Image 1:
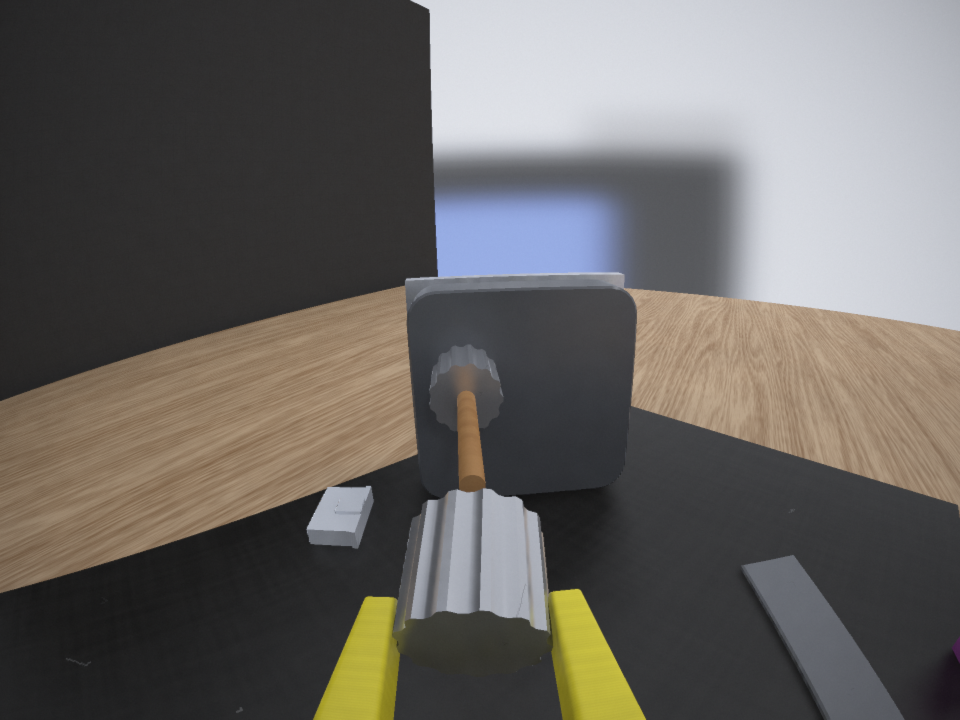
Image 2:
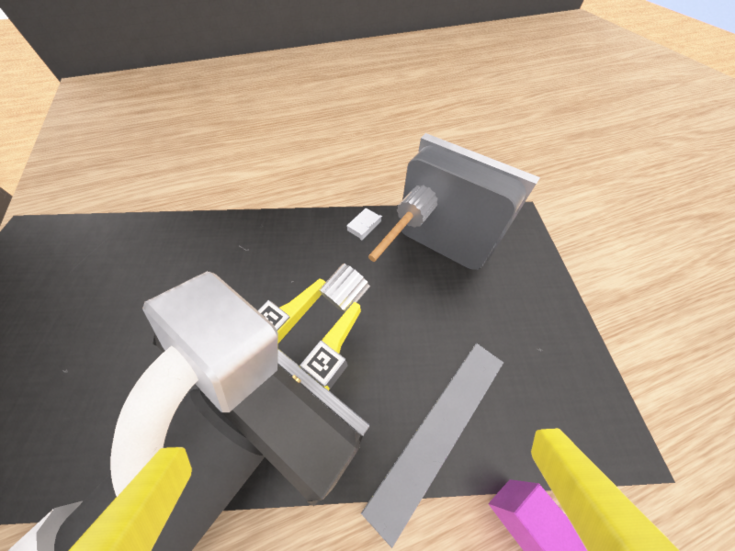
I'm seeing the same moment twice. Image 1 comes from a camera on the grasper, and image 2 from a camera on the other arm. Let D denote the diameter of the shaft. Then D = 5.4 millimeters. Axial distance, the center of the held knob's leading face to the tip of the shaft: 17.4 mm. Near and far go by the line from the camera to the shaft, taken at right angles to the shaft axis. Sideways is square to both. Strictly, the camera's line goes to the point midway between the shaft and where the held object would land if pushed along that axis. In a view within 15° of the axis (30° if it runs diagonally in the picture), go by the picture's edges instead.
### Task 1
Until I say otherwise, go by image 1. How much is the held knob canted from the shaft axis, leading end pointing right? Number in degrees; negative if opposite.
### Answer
5

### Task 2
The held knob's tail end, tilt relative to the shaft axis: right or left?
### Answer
Left

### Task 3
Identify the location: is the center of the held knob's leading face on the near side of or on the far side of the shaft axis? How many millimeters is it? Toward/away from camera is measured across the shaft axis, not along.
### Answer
1 mm to the near side

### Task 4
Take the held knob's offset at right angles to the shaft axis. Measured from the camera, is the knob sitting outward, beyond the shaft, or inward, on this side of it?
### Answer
Inward

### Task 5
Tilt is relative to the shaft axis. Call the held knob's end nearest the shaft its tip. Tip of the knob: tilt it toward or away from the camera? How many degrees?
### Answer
Away, 12°

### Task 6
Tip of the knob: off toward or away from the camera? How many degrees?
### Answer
Toward, 12°
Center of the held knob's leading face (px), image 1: (476, 534)
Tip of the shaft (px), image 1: (472, 486)
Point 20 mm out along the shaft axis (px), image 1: (477, 549)
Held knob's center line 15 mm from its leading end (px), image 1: (473, 609)
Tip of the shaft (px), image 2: (371, 258)
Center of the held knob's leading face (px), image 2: (355, 275)
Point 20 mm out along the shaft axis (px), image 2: (353, 279)
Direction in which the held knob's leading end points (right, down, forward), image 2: [0.63, -0.74, 0.24]
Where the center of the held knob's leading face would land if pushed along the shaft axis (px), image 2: (372, 257)
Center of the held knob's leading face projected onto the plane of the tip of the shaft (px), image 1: (472, 480)
